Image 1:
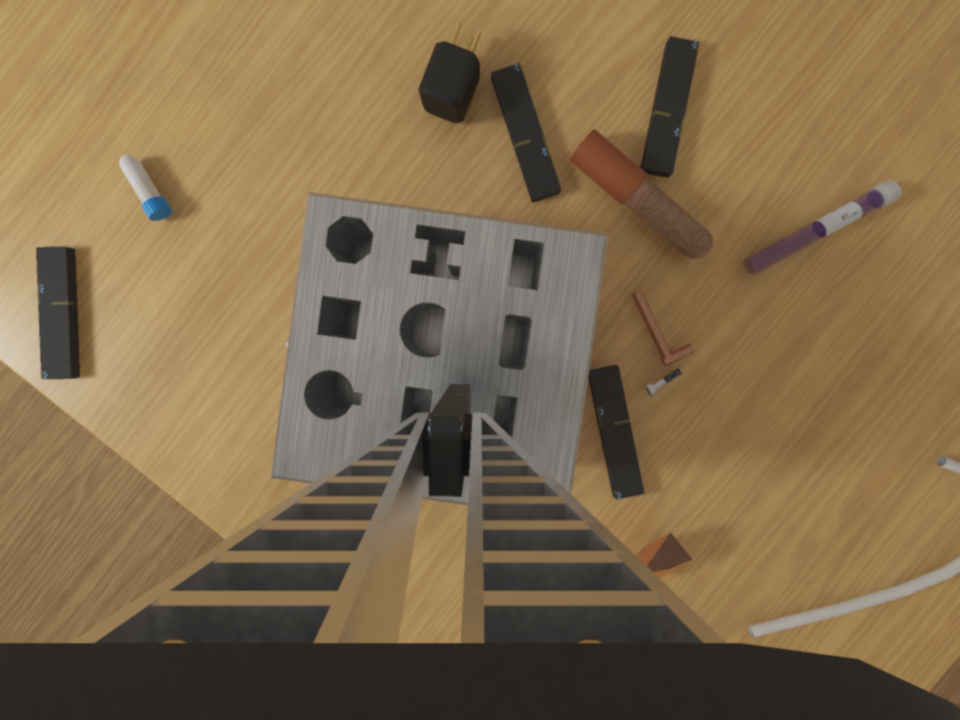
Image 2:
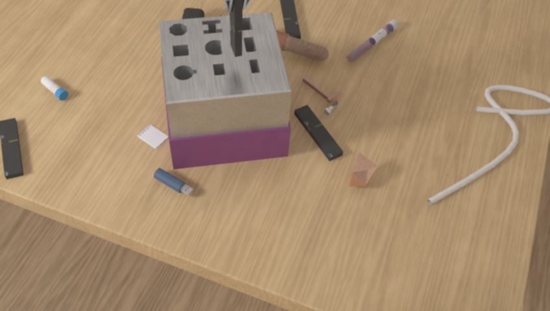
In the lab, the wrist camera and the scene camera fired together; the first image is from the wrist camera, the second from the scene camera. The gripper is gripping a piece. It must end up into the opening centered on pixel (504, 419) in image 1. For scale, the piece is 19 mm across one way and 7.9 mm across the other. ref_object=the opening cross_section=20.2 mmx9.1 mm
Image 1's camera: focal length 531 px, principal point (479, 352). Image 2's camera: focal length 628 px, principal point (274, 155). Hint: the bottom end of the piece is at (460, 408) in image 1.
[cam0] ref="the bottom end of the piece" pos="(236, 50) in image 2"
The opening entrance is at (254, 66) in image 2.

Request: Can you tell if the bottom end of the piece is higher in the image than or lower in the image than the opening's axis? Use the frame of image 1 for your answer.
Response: Higher
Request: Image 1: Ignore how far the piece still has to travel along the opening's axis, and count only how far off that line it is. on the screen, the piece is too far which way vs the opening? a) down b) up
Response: b
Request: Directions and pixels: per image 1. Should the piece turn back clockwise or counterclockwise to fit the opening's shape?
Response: clockwise
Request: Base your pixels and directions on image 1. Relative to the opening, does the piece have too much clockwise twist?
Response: No.
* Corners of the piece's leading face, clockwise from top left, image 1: (451, 385), (468, 385), (468, 430), (451, 430)
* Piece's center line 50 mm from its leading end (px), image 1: (453, 431)
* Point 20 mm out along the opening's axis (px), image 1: (506, 426)
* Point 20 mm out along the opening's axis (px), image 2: (254, 52)
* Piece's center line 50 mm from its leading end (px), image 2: (235, 14)
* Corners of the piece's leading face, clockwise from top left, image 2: (231, 45), (236, 44), (241, 55), (235, 57)
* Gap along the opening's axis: 20.7 mm
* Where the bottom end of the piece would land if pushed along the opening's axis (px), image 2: (236, 64)
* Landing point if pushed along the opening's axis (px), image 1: (462, 402)
